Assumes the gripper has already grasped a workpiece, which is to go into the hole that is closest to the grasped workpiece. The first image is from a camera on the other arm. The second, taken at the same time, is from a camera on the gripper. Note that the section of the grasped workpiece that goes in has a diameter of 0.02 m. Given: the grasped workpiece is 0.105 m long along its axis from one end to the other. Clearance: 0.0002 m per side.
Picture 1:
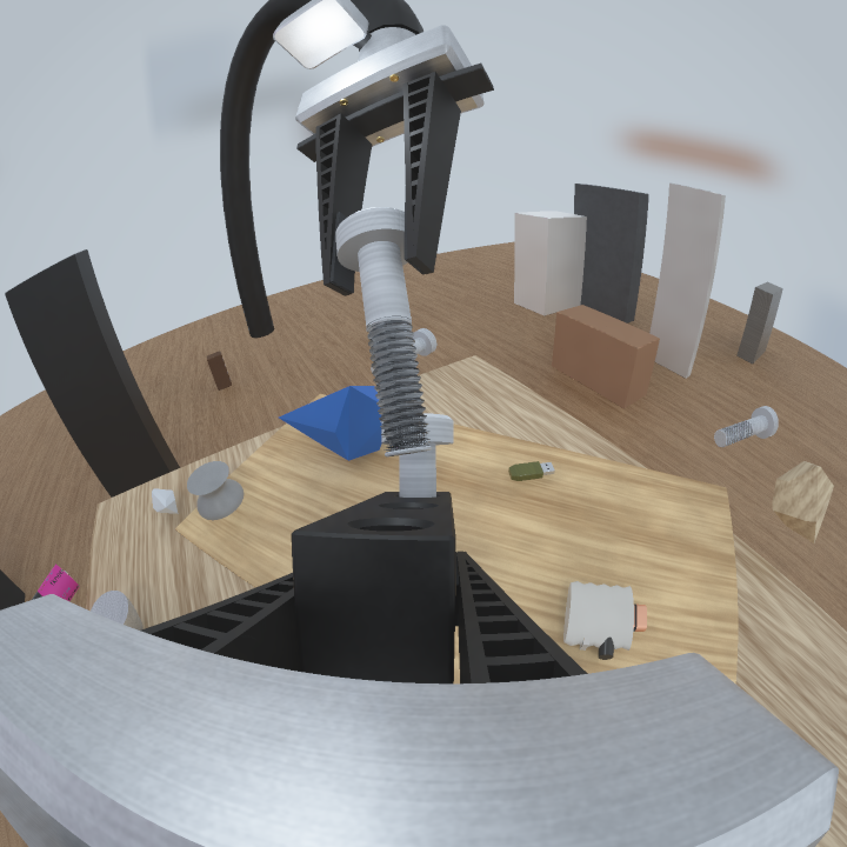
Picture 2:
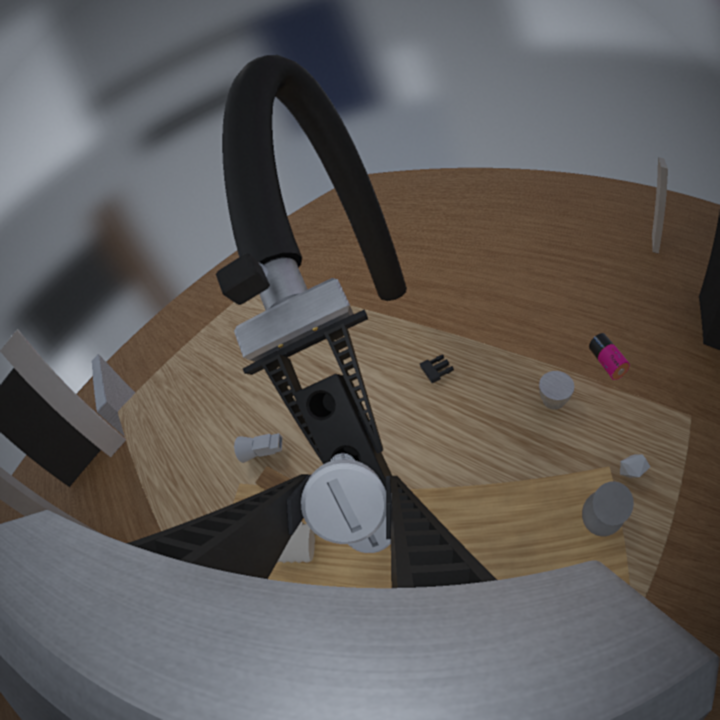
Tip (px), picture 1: [408, 453]
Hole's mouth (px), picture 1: [408, 505]
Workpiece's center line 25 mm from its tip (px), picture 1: [399, 392]
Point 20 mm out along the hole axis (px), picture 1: [408, 455]
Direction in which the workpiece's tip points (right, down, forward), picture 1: [0.16, 0.98, -0.10]
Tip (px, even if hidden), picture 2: [342, 466]
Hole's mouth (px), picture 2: [346, 459]
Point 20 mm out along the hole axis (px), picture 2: [342, 465]
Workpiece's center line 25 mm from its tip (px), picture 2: [342, 472]
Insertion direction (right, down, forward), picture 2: [0.07, 0.07, 0.99]
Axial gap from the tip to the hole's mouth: 21.0 mm
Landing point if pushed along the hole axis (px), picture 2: [345, 459]
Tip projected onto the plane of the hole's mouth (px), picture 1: [408, 505]
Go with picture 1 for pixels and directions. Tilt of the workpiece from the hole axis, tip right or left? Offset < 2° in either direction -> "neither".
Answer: Right
